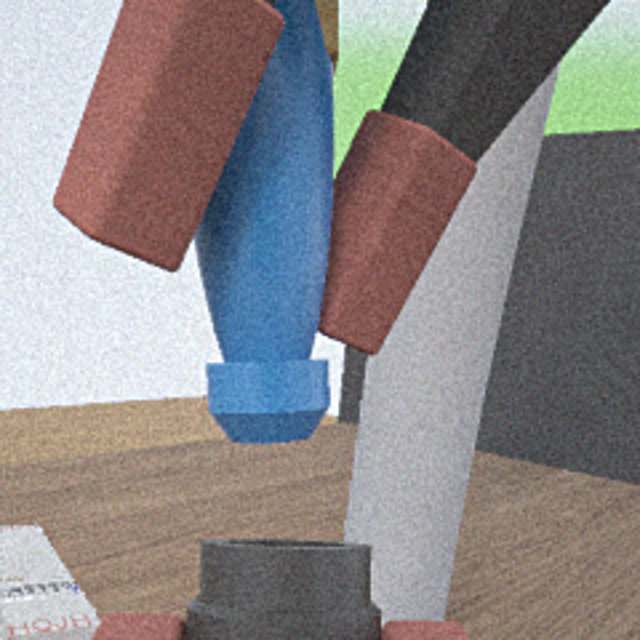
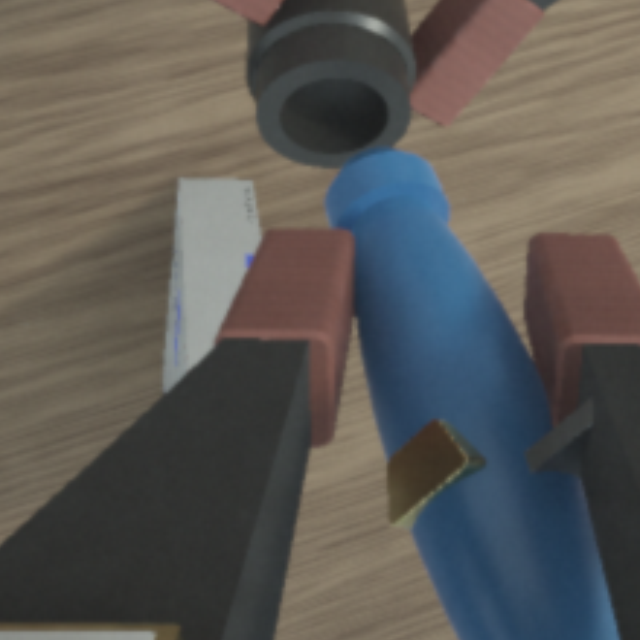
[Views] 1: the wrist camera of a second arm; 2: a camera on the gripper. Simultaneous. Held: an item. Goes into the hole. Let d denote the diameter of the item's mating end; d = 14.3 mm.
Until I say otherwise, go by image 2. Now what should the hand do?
Swing the item's tail end 10 deg left and 5 deg farther from the camera, pivoting on its tip. Move the item 4.6 mm left and 1.8 mm farther from the camera. Then slide it straight in.
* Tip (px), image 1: (270, 438)
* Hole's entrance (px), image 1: (285, 543)
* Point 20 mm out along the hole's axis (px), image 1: (290, 380)
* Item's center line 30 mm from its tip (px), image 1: (258, 163)
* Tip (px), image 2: (374, 175)
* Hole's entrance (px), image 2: (334, 117)
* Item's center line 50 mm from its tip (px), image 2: (519, 565)
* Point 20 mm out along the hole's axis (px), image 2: (342, 234)
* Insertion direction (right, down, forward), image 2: [-0.13, -0.74, 0.66]
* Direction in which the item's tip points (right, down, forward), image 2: [-0.31, -0.65, 0.70]
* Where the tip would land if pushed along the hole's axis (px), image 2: (367, 106)
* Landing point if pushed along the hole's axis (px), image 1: (267, 544)
